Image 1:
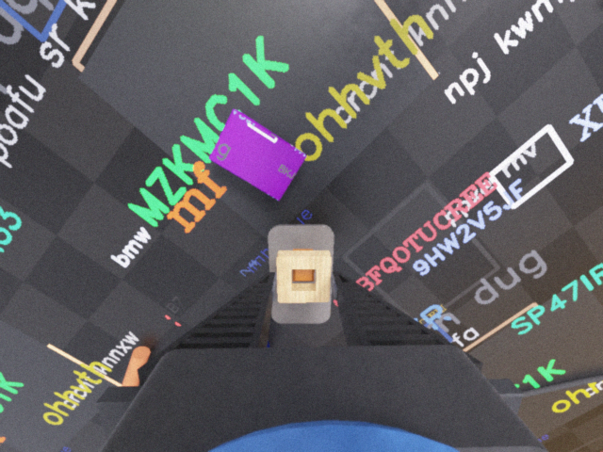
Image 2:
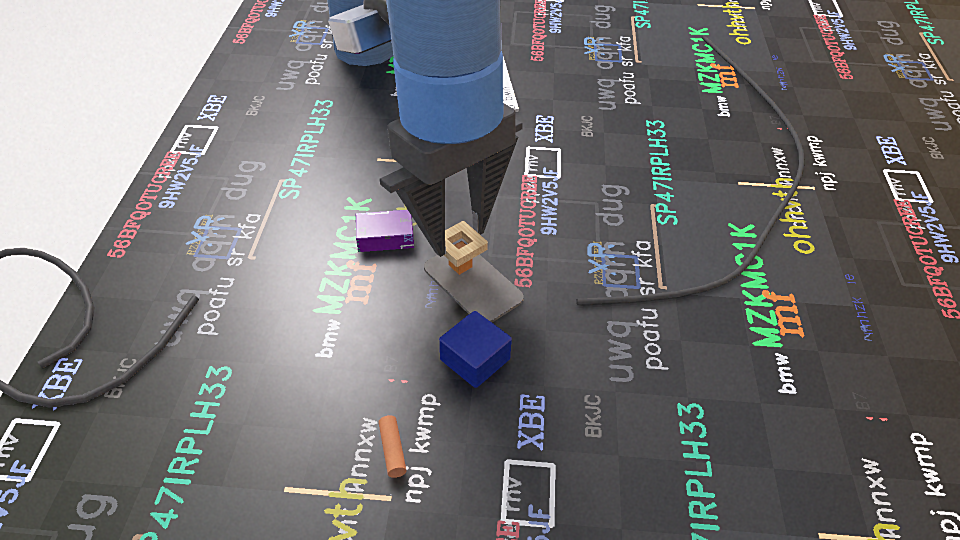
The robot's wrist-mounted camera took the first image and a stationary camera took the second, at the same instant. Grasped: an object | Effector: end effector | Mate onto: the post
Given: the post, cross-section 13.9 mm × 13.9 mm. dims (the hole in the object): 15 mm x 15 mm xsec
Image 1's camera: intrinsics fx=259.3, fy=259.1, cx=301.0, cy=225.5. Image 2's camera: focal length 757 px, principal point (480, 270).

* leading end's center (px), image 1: (303, 273)
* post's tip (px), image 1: (303, 273)
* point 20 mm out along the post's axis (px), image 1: (304, 292)
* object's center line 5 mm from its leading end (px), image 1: (303, 277)
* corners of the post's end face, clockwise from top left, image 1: (295, 266), (311, 266), (311, 280), (295, 280)
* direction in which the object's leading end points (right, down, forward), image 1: [-0.01, -0.34, 0.94]
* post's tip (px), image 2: (460, 247)
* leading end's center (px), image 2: (460, 247)
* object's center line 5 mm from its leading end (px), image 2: (460, 242)
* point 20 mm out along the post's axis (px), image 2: (460, 229)
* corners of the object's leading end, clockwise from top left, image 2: (432, 245), (463, 227), (488, 249), (456, 267)
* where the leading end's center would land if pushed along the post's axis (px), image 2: (460, 247)
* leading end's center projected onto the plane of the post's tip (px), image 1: (303, 273)
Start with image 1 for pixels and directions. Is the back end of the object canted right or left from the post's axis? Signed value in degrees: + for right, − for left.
0
